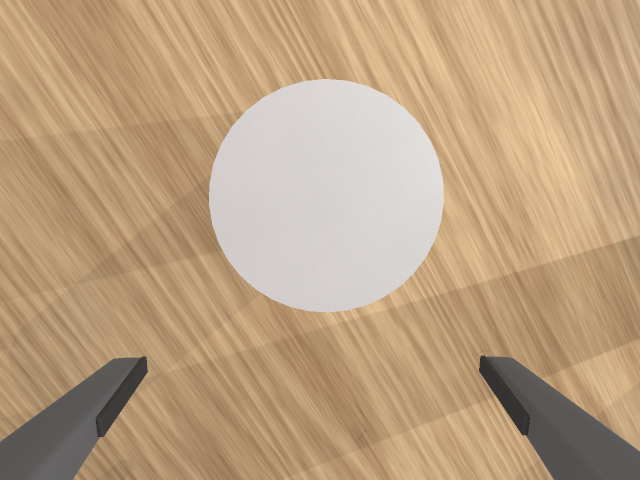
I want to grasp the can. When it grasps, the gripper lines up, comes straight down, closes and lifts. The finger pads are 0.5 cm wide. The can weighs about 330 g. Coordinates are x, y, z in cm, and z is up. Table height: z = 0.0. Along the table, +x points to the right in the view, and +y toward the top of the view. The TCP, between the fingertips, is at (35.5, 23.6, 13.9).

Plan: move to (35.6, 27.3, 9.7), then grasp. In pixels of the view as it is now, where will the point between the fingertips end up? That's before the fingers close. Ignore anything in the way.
(317, 199)

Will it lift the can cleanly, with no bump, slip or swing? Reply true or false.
true

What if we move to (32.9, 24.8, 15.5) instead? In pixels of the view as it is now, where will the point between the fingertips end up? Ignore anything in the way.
(201, 350)

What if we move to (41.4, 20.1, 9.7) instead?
(473, 388)

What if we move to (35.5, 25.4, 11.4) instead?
(314, 269)

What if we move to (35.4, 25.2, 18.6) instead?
(307, 416)

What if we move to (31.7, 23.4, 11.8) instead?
(192, 333)

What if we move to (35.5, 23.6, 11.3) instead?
(314, 321)

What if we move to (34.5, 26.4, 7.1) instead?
(289, 210)

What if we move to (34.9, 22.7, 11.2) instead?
(298, 345)
